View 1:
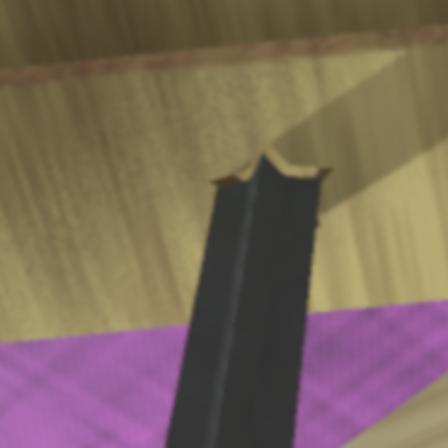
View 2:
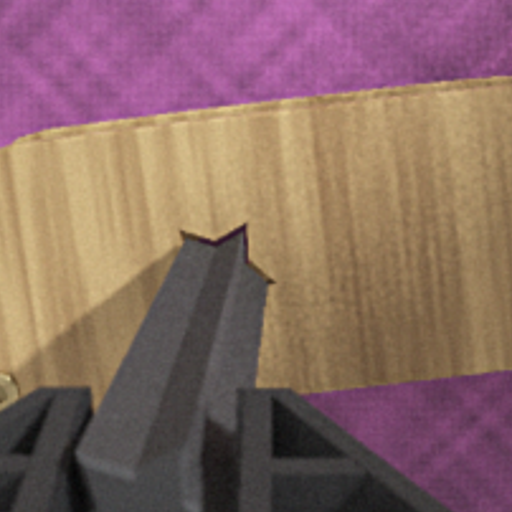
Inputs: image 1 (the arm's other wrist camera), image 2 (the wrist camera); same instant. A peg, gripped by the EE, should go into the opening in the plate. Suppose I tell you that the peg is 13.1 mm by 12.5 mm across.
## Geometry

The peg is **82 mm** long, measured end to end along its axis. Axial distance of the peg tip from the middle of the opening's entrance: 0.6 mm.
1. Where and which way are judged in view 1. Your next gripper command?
It's lined up and straight, so guide it straight in.
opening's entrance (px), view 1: [274, 190]
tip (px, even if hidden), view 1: [272, 193]
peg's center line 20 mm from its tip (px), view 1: [254, 312]
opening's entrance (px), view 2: [219, 271]
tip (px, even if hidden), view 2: [220, 273]
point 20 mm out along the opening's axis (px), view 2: [208, 306]
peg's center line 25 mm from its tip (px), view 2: [205, 318]
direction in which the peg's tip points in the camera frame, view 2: [0.01, -0.19, 0.98]
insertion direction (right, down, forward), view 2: [0.00, -0.19, 0.98]
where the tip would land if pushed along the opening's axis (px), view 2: [220, 272]
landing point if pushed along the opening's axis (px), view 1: [273, 190]
